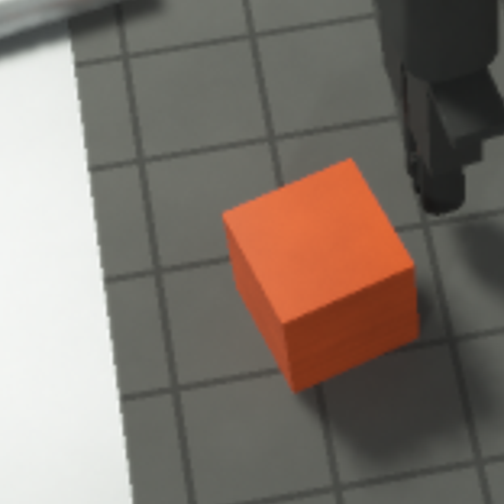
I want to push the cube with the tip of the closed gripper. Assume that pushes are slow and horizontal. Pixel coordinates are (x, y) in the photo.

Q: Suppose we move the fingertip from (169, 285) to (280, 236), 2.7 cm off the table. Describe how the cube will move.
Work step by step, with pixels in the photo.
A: In the photo, it goes mostly right.
The center of mass is at (322, 276).
The push's line passes above the center of mass.
Pushing right, above the center of mass, turns it clockwise.
Answer: It slides, and turns clockwise by about 30° (seen from above).
